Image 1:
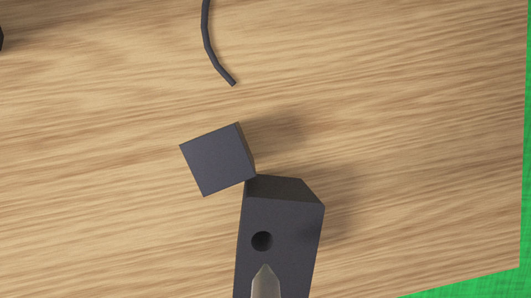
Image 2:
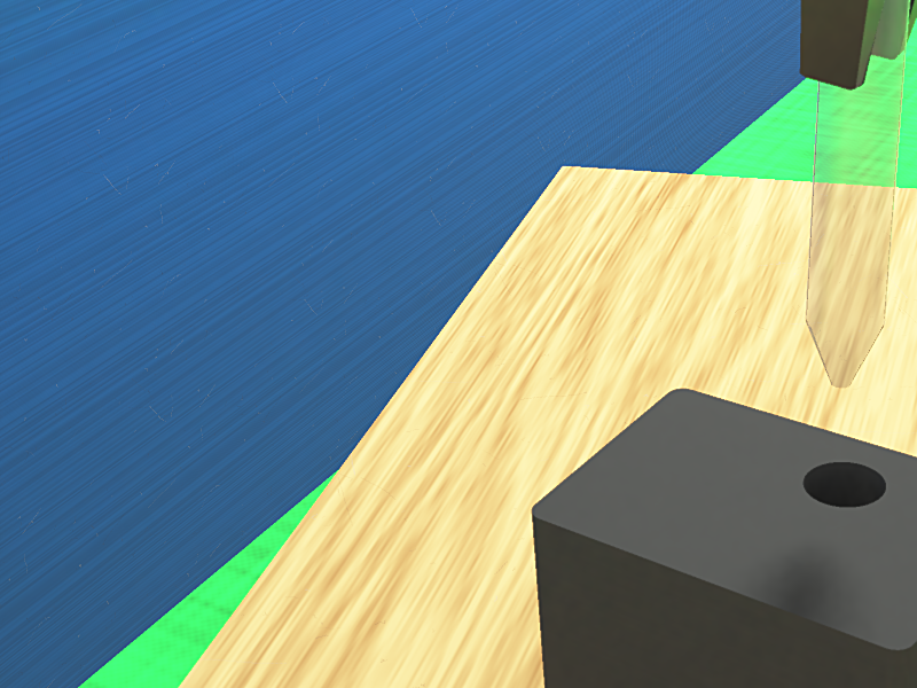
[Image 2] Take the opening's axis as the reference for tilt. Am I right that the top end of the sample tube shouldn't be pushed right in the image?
Yes
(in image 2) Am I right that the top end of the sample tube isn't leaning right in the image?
No
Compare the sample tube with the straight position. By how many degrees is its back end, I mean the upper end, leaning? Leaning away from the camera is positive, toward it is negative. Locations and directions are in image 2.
+5°
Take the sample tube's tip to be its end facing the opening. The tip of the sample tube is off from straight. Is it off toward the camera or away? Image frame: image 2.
toward
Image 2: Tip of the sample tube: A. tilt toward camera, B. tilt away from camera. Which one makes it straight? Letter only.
B
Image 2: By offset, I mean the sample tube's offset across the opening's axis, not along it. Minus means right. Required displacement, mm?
-2 mm
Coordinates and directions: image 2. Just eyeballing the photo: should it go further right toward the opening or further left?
It should go further right.
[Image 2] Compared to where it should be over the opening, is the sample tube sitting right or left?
left
